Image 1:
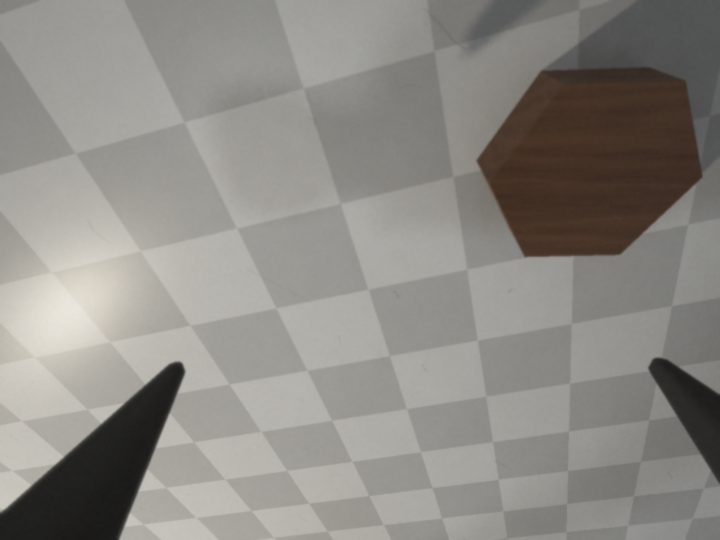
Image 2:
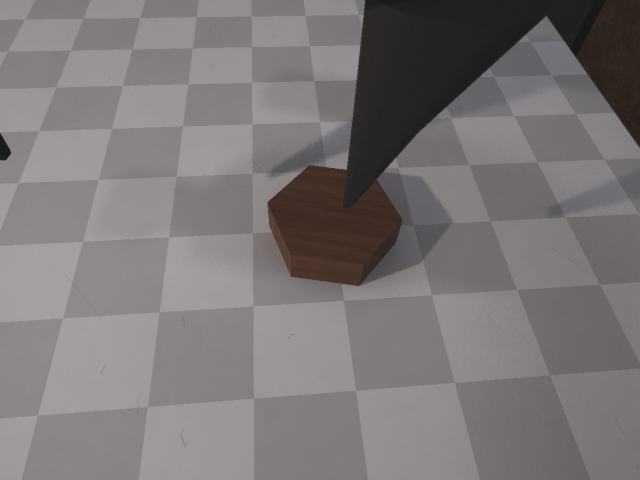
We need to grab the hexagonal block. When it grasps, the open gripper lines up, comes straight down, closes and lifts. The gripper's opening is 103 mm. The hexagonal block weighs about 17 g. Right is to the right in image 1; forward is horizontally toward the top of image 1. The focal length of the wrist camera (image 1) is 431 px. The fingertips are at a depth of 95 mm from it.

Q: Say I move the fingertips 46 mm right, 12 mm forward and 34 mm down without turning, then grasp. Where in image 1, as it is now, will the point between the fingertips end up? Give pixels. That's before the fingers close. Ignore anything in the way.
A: (576, 239)

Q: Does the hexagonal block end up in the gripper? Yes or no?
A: No

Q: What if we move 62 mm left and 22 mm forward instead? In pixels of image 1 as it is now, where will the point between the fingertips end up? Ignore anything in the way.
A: (101, 285)

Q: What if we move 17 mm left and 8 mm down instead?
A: (338, 338)

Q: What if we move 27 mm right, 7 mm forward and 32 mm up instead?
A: (617, 497)

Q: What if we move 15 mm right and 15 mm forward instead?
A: (496, 314)

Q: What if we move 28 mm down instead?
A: (405, 287)

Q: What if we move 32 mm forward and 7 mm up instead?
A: (433, 264)

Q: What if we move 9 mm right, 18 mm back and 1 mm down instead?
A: (444, 413)
